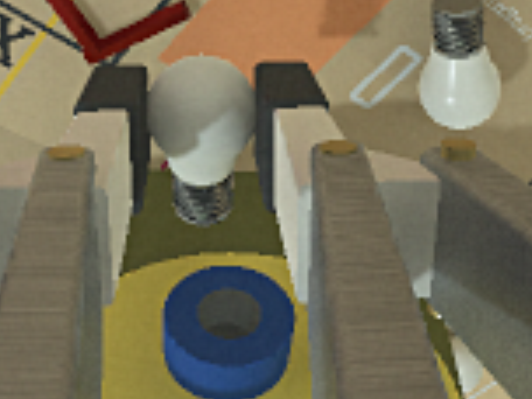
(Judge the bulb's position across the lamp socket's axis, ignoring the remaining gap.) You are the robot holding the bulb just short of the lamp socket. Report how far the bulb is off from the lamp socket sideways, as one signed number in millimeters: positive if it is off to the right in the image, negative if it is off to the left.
-6.4 mm
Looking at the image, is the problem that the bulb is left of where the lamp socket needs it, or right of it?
It's left of it.
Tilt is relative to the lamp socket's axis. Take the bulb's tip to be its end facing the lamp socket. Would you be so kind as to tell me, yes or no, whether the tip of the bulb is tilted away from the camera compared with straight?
Yes
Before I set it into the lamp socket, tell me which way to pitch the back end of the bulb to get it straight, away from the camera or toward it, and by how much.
Away from the camera by 4°
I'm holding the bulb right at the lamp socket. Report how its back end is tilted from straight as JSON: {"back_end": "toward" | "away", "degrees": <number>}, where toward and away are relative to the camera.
{"back_end": "toward", "degrees": 4}
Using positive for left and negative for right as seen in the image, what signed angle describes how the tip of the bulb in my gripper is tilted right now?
-2°
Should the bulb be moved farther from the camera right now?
No
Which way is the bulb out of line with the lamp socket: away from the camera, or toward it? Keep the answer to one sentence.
It is out of line away from the camera.
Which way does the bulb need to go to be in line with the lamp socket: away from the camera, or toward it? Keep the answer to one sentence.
It needs to go toward the camera.
